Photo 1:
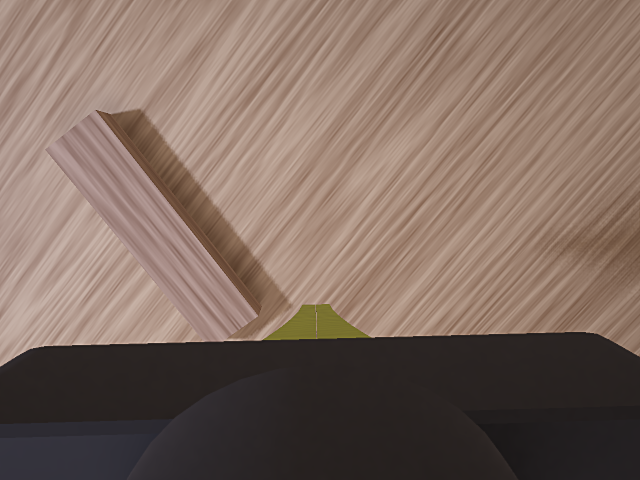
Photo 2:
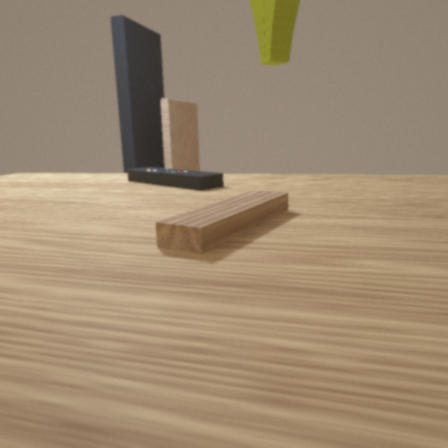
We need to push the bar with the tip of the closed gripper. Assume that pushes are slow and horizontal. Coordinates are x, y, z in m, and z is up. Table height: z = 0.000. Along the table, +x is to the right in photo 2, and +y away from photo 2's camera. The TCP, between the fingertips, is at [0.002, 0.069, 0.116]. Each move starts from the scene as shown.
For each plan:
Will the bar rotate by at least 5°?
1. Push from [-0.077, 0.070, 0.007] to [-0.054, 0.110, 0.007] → No.
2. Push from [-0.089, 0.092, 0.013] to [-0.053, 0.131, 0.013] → No.
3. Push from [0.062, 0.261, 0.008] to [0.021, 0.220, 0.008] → No.
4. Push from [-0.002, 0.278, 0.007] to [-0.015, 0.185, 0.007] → Yes.
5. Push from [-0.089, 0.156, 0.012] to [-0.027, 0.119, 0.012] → Yes.
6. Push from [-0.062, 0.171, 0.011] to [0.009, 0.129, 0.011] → Yes.
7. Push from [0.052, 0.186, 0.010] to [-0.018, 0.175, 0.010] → Yes.
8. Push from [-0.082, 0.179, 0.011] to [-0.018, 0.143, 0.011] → Yes.
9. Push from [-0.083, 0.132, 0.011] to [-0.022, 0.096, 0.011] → Yes.
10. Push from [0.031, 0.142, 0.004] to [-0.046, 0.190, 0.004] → Yes.
